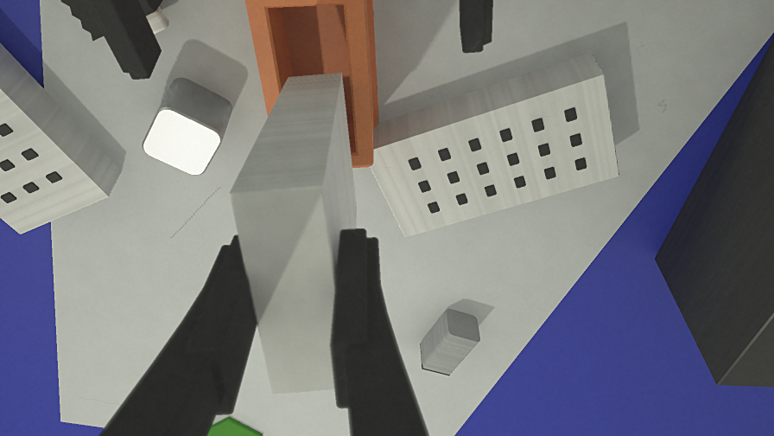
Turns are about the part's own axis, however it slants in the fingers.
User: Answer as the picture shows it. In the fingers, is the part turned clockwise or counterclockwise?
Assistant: Counterclockwise
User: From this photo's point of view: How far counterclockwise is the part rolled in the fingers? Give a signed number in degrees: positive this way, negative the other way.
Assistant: 2.0
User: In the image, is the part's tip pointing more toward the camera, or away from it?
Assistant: Away
